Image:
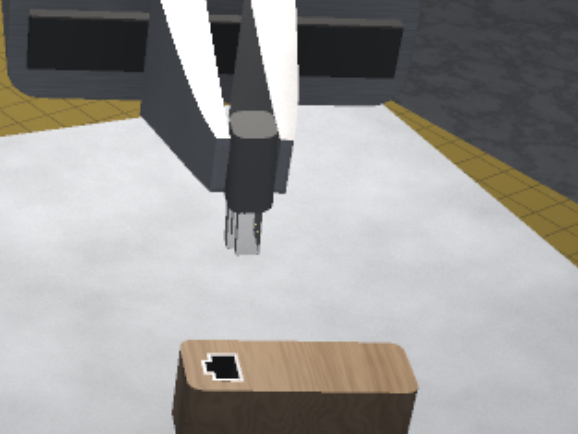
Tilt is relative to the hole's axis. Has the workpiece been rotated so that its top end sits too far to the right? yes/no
no
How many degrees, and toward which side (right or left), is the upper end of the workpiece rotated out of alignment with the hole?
3° to the left
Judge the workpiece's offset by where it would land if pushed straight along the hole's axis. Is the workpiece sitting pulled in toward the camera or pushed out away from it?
Pulled in toward the camera, 2 mm.
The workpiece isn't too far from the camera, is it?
No, it isn't.
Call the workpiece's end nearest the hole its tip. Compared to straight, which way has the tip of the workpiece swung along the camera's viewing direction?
Away from the camera
